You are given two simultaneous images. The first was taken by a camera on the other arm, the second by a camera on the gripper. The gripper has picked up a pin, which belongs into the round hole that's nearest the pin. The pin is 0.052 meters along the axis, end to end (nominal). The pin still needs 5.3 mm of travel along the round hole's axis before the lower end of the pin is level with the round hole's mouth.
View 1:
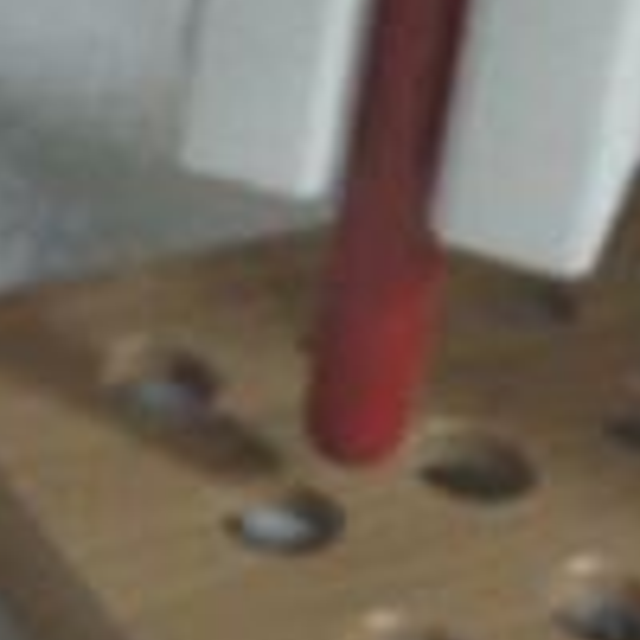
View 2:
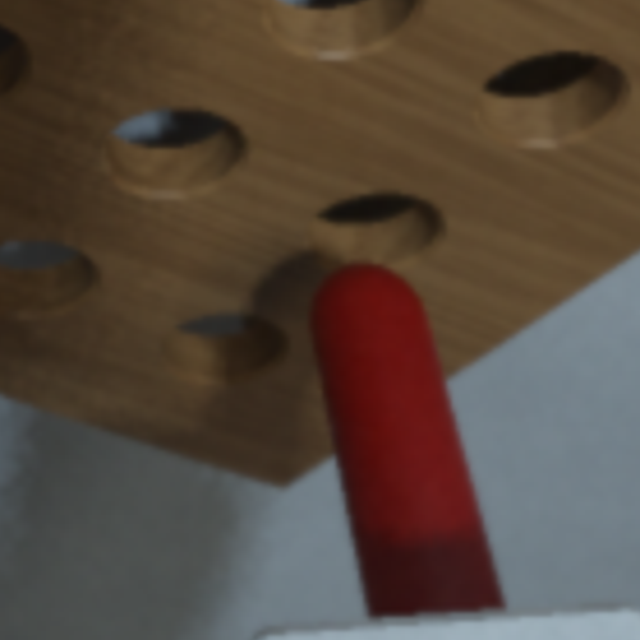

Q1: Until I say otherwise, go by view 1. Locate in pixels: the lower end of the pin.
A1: x=347, y=458
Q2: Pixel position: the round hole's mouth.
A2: x=277, y=510
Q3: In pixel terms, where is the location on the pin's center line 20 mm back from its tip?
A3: x=384, y=253
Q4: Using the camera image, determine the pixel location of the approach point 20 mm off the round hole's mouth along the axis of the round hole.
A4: x=314, y=310
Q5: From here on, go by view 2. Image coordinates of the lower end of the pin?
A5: x=356, y=271
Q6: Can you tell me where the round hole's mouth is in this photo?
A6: x=374, y=235
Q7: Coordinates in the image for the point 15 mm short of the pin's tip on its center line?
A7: x=407, y=489
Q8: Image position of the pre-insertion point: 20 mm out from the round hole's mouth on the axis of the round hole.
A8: x=444, y=511
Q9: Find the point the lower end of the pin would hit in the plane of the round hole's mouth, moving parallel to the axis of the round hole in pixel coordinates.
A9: x=340, y=205
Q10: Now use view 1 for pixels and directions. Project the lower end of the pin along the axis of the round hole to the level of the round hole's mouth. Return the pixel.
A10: x=337, y=510
